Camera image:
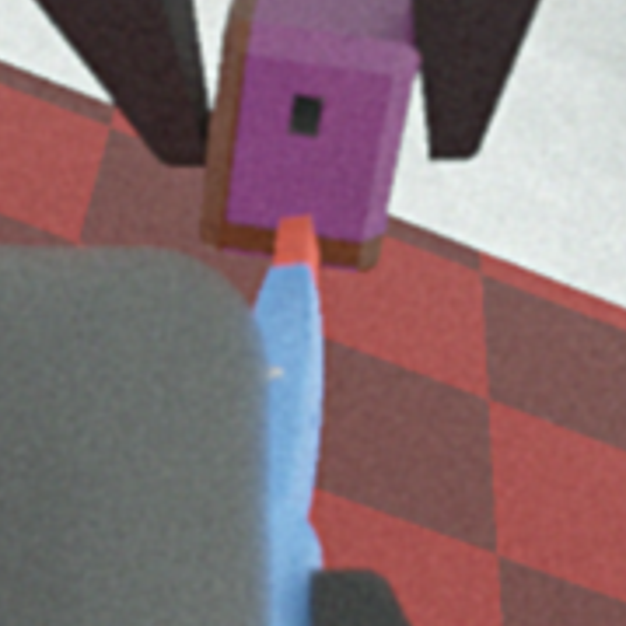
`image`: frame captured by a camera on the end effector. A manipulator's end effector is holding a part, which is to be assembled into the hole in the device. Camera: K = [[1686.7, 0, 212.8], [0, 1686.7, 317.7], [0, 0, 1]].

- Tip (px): [299, 236]
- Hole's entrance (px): [305, 115]
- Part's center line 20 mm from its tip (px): [284, 366]
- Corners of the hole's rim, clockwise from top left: [293, 92], [325, 97], [318, 138], [287, 133]
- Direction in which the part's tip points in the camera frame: [0.10, -0.56, 0.82]
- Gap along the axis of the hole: 10 mm
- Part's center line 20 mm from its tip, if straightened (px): [277, 384]
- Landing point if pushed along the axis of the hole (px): [309, 171]
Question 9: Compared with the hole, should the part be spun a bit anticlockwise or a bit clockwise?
clockwise
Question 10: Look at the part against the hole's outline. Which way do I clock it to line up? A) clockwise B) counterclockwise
A
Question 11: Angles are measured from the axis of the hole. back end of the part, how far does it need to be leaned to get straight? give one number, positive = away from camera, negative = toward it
+6°
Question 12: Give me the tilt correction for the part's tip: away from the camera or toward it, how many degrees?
Toward the camera, 6°
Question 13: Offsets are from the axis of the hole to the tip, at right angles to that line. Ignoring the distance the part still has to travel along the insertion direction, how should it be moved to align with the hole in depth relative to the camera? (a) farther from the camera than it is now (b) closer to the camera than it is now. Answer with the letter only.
b
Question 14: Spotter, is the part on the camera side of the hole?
No
